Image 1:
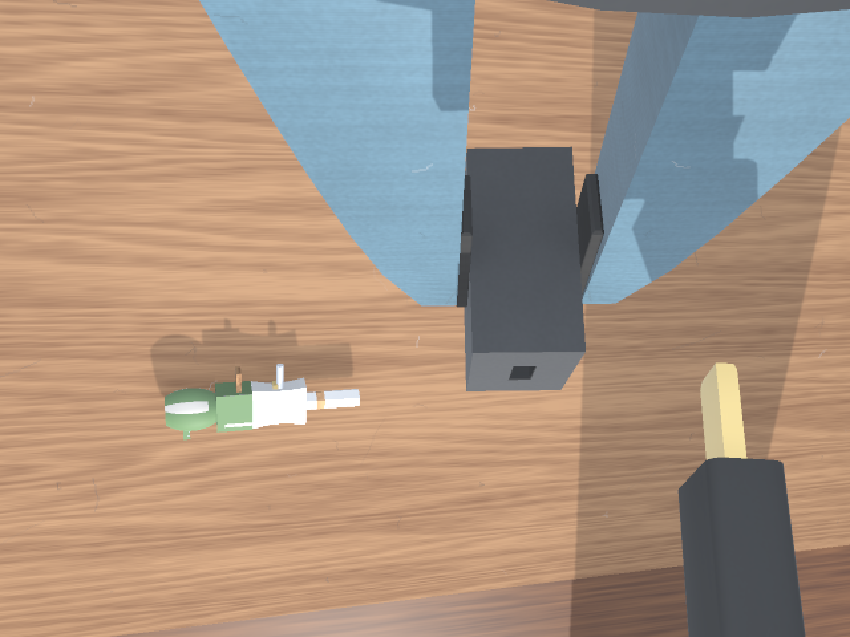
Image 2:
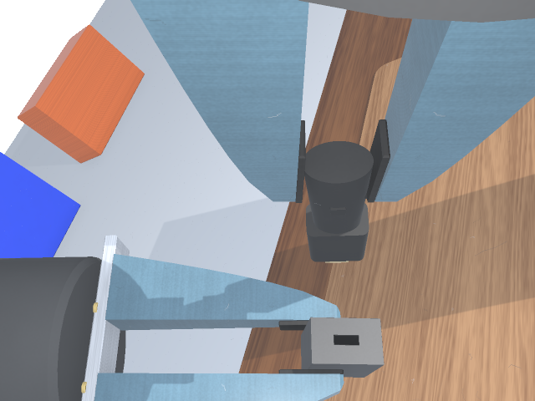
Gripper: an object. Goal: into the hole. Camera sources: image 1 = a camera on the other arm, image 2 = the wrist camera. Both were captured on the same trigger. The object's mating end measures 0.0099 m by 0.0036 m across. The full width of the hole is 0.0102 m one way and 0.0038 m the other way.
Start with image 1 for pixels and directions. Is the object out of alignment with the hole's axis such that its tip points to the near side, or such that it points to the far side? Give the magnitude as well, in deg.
far side, 10.2°

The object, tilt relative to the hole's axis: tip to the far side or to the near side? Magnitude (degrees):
far side, 10.2°

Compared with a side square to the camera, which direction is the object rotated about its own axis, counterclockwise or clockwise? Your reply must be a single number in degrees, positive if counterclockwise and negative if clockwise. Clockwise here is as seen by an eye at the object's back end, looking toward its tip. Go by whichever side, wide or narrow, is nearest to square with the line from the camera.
-18.4

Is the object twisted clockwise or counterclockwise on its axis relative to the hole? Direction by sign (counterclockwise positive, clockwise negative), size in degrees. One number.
0.0
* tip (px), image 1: (717, 372)
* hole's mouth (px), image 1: (522, 373)
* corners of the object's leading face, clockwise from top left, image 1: (715, 362), (733, 363), (718, 382), (702, 381)
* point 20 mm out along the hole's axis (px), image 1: (527, 485)
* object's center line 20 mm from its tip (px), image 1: (728, 482)
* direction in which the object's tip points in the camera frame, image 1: [0.06, -0.89, 0.45]
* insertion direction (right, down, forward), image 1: [-0.01, -0.96, 0.30]
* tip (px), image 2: (336, 259)
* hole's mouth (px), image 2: (346, 340)
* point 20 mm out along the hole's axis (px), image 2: (356, 329)
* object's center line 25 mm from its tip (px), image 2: (336, 242)
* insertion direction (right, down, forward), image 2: [-0.05, 0.43, 0.90]
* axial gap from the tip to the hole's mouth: 1.0 mm
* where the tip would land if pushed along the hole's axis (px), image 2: (336, 259)
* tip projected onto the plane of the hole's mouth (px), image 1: (716, 367)

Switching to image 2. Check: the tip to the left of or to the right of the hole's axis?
left

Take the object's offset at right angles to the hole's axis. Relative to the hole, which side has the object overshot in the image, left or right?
Left
